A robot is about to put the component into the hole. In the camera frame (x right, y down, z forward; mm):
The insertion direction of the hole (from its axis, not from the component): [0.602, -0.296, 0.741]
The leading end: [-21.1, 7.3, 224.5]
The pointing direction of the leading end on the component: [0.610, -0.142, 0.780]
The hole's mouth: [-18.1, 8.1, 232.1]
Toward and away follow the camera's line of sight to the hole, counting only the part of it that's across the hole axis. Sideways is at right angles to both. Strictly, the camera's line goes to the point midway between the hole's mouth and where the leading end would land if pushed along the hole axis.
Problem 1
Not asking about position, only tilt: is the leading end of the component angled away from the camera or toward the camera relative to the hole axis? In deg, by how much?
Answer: away, 4°
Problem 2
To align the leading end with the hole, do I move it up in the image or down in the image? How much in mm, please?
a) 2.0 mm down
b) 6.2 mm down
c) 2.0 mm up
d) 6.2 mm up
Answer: a
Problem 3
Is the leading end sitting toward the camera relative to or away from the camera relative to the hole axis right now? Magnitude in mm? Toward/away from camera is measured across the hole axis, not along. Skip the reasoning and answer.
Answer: toward, 3.3 mm
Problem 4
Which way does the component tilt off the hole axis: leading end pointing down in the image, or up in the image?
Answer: down
